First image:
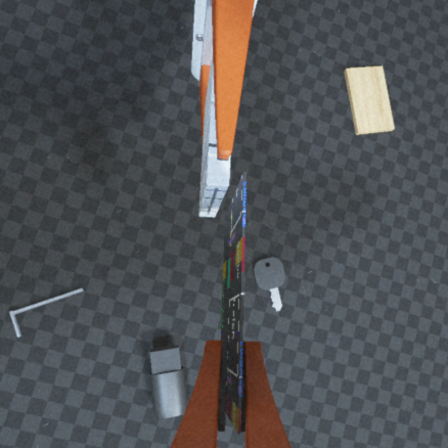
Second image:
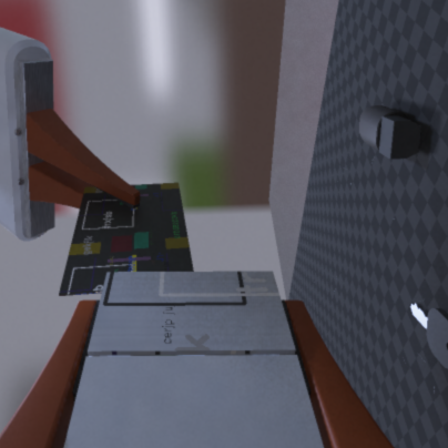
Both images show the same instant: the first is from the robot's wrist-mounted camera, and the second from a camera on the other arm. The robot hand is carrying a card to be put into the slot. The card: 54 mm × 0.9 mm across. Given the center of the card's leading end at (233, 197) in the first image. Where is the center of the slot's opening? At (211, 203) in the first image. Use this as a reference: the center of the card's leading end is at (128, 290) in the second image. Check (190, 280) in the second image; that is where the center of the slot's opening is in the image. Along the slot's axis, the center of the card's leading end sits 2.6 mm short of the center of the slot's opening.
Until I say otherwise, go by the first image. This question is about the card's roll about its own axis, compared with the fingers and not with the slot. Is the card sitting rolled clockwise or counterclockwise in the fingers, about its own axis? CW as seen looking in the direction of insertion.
Clockwise
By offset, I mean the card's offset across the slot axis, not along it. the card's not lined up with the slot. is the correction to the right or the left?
to the left
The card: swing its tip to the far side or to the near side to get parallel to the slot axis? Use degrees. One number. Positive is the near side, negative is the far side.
5
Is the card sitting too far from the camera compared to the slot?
No
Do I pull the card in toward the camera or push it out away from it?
Push it out away from the camera, 23.4 mm.
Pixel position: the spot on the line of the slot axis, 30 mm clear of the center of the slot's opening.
(208, 264)
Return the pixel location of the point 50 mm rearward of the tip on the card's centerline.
(230, 316)
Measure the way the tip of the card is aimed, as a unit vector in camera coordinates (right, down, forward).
[0.03, -0.97, 0.23]
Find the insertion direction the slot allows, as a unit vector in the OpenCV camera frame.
[0.04, -0.99, 0.14]
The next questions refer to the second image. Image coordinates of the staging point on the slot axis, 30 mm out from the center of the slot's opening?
(189, 233)
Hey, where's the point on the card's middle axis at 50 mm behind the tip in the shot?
(131, 219)
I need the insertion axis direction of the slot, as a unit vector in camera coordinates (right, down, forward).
[0.01, 0.47, -0.88]
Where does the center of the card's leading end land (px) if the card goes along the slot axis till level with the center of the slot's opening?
(127, 295)
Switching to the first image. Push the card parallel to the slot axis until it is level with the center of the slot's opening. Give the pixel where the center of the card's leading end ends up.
(234, 191)
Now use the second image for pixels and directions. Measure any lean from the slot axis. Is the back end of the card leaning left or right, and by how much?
Left, 5°
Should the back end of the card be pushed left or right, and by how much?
Right, 5°
